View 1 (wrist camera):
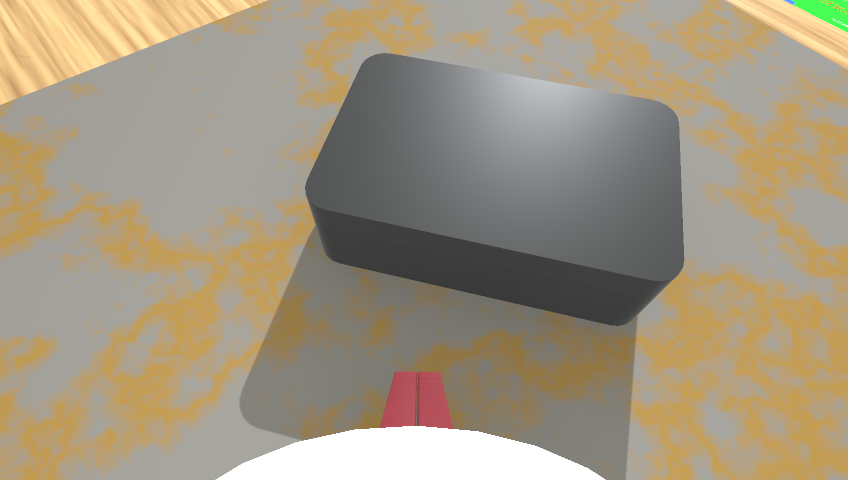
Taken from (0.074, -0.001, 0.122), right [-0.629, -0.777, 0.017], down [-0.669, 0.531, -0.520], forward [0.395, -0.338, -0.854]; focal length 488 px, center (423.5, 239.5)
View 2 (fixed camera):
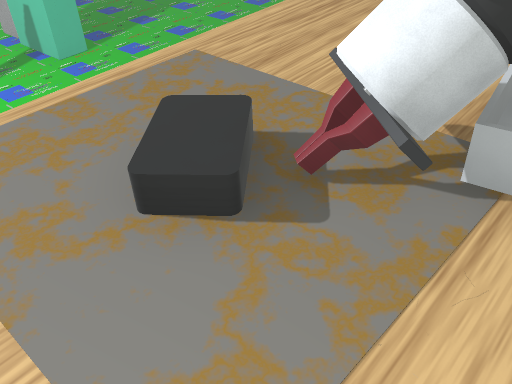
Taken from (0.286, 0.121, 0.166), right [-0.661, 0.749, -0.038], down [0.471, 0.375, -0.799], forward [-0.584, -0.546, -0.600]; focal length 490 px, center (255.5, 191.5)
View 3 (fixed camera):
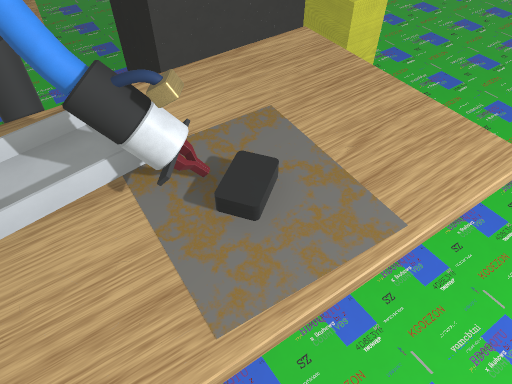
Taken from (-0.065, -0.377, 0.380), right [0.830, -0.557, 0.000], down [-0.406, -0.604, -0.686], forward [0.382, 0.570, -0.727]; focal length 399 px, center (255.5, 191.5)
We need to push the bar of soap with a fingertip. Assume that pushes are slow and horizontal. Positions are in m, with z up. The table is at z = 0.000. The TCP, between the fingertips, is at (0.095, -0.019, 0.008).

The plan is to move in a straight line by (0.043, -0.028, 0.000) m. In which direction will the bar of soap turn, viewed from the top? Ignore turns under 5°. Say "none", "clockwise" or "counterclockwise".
clockwise

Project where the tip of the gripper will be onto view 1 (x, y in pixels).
(400, 212)
